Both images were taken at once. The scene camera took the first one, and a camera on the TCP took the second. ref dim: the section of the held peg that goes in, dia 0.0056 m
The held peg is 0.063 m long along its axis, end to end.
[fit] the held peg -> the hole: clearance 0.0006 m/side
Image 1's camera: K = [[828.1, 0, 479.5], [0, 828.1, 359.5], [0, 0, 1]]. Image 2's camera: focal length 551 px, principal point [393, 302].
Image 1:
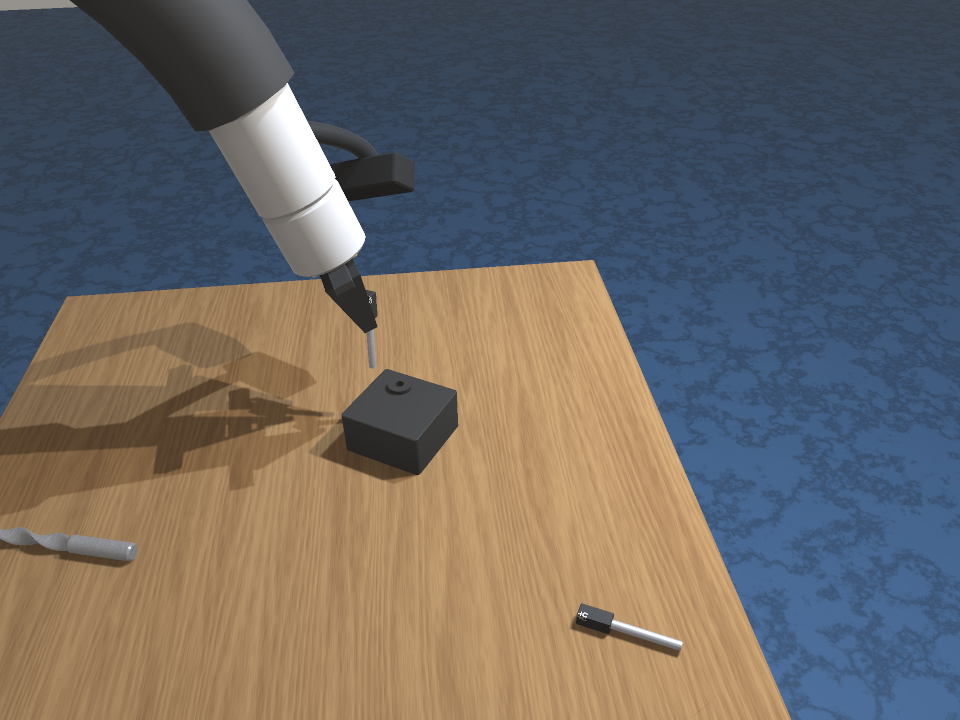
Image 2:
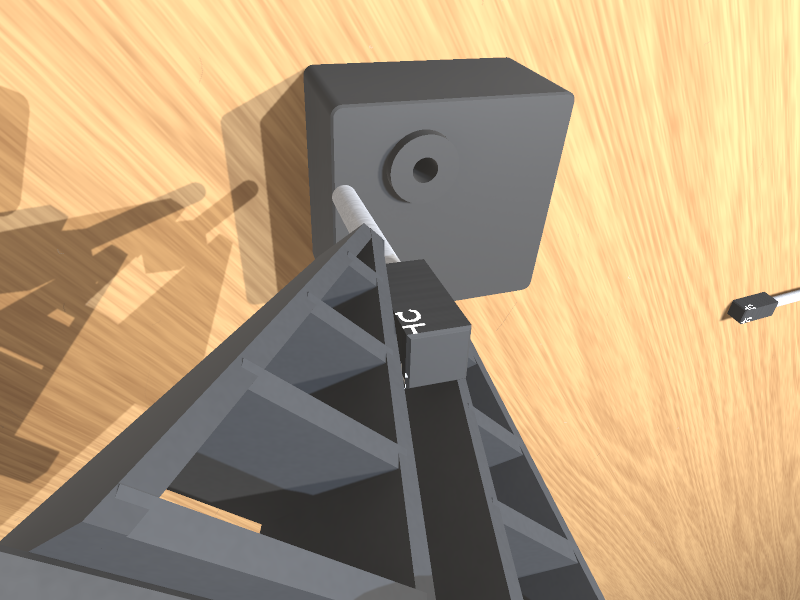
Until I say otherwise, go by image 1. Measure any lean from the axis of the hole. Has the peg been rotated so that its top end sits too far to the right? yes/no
yes
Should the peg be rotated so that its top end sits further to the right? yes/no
no
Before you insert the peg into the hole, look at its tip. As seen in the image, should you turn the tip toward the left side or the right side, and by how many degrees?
The right side, 2 degrees
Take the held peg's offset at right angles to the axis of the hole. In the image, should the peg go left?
No
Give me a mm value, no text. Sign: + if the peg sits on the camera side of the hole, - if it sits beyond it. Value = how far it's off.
-13
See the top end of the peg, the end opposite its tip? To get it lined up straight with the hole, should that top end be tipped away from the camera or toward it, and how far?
Toward the camera, 6 degrees.
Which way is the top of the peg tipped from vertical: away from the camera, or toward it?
away
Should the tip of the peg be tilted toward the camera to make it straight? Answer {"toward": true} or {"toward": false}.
{"toward": false}
